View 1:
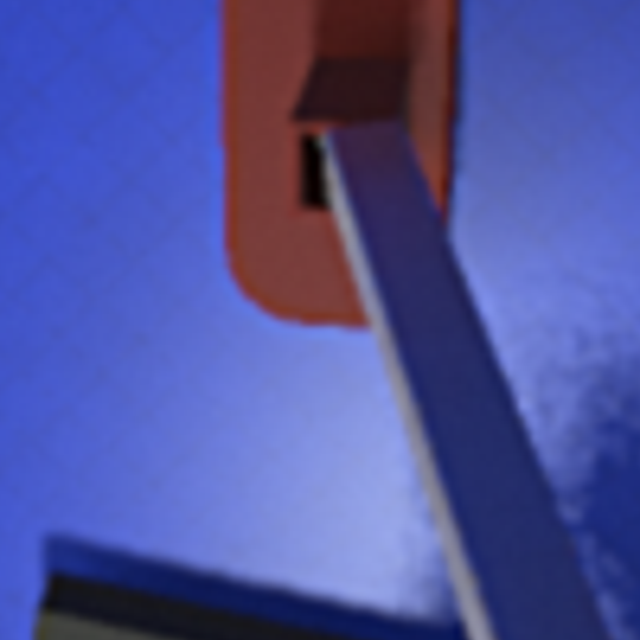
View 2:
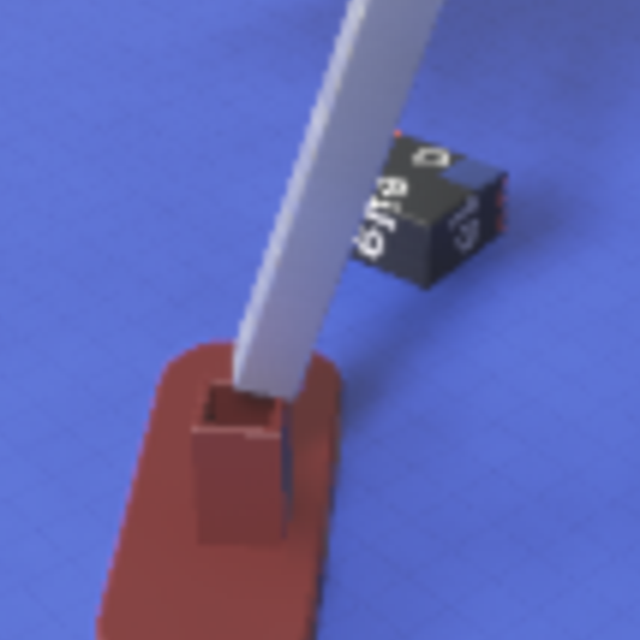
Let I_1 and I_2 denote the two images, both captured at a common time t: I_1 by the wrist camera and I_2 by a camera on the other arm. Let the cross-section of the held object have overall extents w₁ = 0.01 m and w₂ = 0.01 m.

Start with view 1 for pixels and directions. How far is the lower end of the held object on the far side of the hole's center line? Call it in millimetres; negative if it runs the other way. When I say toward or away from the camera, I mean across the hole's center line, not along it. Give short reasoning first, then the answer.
View 1: tip at (366, 159), hole at (341, 172)
View 2: tip at (265, 371), hole at (240, 404)
Let g be the gap along the axis, d the offset away from view 1's camera, and s the offset to the right in view 1
s ≈ 2.5 mm
In view 1 it looks -2.5 mm out along the axis: 0.43 g + 0.9 d - 0.01 s = -2.5
In view 2 it looks 4.8 mm out along the axis: 0.8 g - 0.56 d - 0.23 s = 4.8
Solving: g = 3.6 mm, d = -4.5 mm
Answer: -4.5
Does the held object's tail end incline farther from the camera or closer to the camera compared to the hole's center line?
farther
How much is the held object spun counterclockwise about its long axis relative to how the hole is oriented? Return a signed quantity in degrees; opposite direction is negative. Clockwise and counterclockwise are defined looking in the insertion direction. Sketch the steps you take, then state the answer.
Across its tip, its midline runs from (326, 165) to (405, 152)
Matched to the hole, that would run from (326, 162) to (405, 156)
So it's rolled about 5° counterclockwise
Answer: +5
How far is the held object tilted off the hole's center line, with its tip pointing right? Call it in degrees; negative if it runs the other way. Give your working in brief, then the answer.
Tip at (366, 159)
50 mm back along its center line: (454, 406)
If it were straight, that would be at (312, 366)
The difference has a component of 149.6 px right
At about 9.99 px/mm, that's 149.6 / 9.99 = 15.0 mm
Its tail end leans asin(15.0 / 50) = 17° that way, so its tip points left
Answer: -17
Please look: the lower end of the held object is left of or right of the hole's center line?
right
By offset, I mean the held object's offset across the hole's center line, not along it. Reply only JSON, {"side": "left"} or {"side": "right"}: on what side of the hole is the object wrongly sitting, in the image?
{"side": "right"}
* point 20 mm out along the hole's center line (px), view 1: (321, 243)
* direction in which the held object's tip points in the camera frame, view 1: [-0.27, -0.62, 0.73]
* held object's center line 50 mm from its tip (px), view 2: (355, 118)
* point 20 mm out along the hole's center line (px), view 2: (236, 296)
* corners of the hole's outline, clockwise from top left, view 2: (211, 382), (278, 385), (270, 426), (202, 423)
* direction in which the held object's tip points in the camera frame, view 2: [-0.24, 0.70, 0.68]
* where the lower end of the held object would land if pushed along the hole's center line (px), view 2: (266, 390)
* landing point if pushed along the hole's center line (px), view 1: (369, 147)
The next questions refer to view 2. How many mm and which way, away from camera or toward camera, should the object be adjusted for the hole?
3.2 mm toward the camera.
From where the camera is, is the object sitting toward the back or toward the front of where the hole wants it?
back
